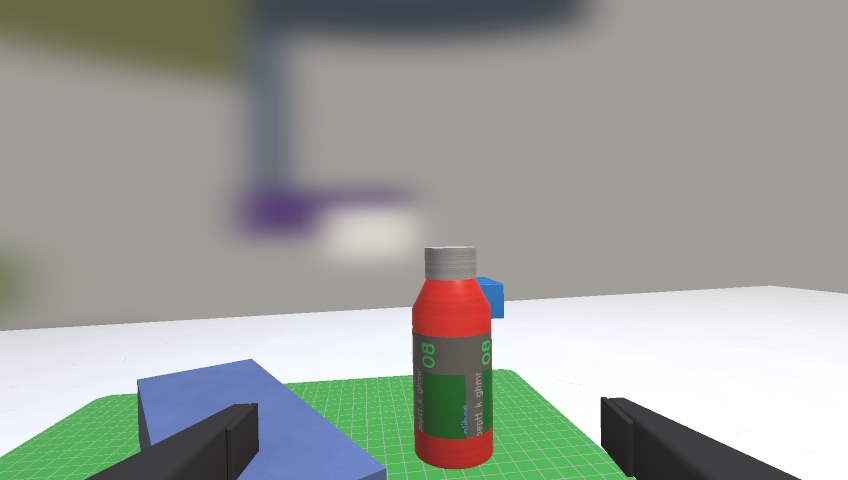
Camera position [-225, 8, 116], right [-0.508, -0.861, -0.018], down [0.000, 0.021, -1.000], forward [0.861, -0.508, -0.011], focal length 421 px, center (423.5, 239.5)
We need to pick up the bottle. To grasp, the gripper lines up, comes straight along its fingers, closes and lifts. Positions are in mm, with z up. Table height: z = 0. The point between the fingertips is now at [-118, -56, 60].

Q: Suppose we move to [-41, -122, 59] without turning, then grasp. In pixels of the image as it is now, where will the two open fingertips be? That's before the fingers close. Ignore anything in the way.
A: [364, 342] and [554, 339]

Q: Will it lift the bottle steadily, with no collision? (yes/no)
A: yes
